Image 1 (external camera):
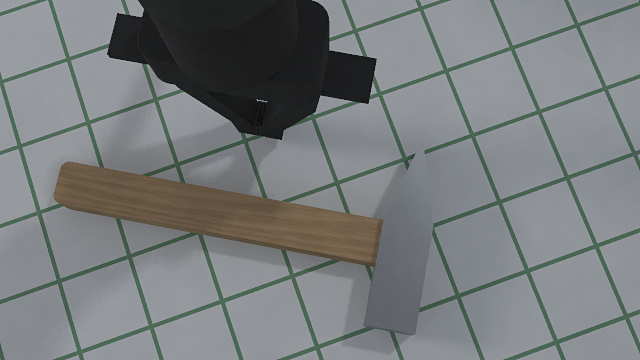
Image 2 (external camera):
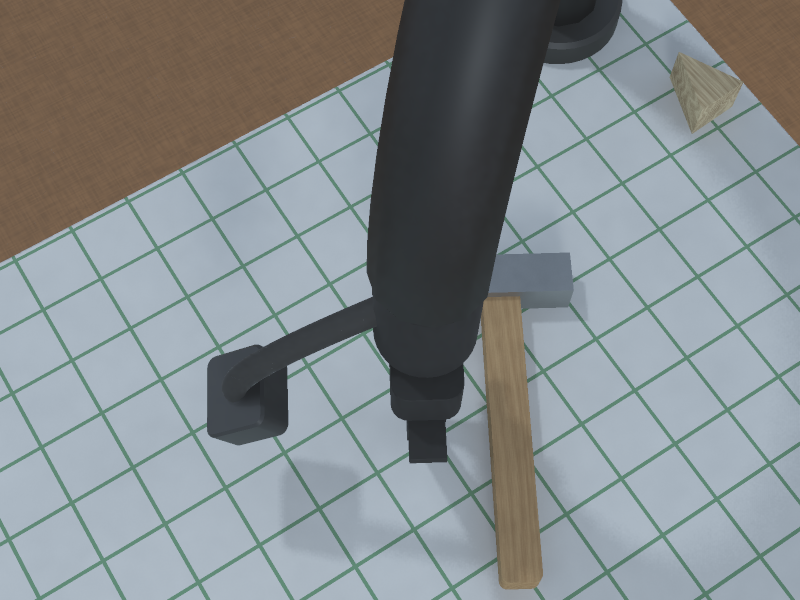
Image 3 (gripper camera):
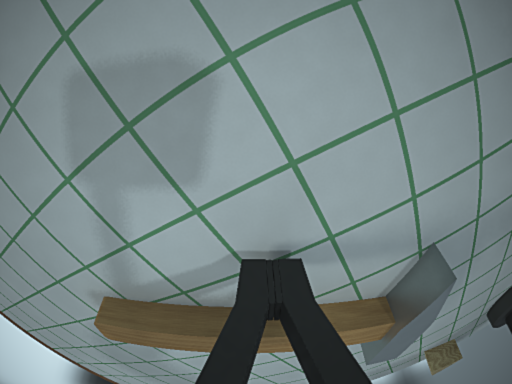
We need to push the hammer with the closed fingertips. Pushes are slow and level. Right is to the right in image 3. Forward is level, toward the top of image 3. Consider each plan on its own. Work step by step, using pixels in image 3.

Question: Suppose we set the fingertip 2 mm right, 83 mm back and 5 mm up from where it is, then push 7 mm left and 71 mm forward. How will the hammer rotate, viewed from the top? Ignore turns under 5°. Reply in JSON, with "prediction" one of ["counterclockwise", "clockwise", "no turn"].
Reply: Center of mass: (386, 324)
Path: (269, 352) to (258, 295)
Looking along the push, its line passes 75 mm left of the center of mass.
Pushing on the left turns it clockwise.
Answer: {"prediction": "clockwise"}

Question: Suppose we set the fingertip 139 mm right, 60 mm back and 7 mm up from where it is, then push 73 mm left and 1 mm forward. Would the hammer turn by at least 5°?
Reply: Center of mass: (386, 324)
Path: (457, 309) to (374, 330)
Looking along the push, its line passes 1 mm left of the center of mass.
That leaves almost no lever to turn it.
Answer: No

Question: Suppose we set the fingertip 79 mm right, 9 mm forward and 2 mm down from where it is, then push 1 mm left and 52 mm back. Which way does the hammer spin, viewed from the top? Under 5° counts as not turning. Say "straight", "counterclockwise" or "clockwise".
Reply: Center of mass: (386, 324)
Path: (434, 239) to (396, 302)
Looking along the push, its line passes 3 mm left of the center of mass.
The fingertip meets that side 74° from head-on, so it slides along it, and the force ends up left of the center of mass.
That turns it clockwise.
Answer: clockwise
